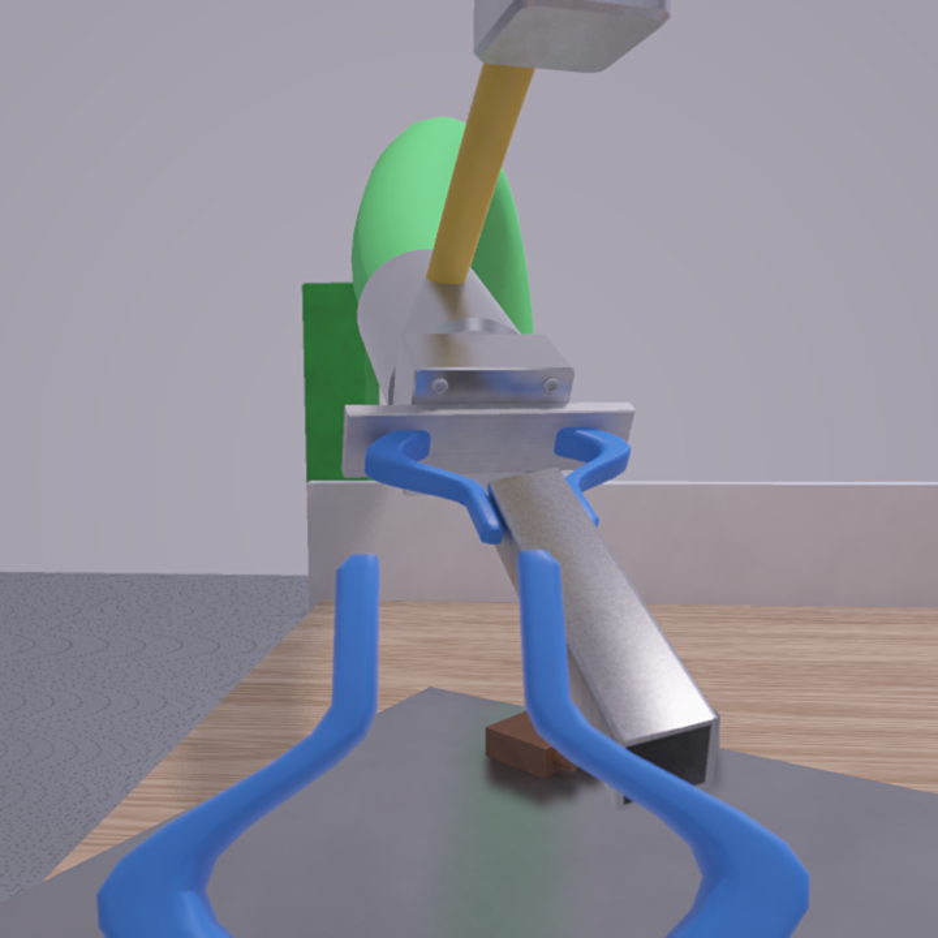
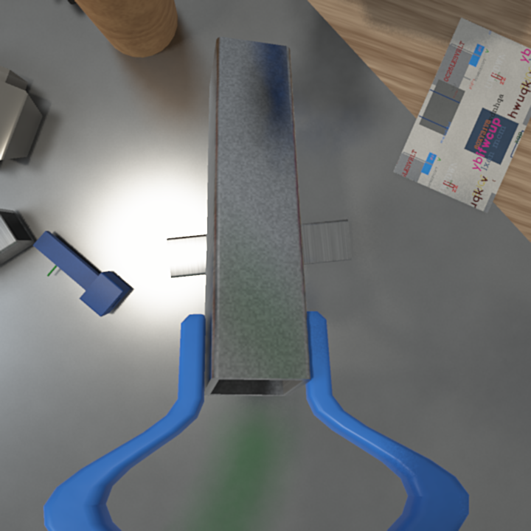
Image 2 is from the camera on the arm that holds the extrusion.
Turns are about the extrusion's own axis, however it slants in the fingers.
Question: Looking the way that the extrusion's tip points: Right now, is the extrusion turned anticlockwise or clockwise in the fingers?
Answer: clockwise
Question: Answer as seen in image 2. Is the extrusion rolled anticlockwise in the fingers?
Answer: no
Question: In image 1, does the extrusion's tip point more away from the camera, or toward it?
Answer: toward
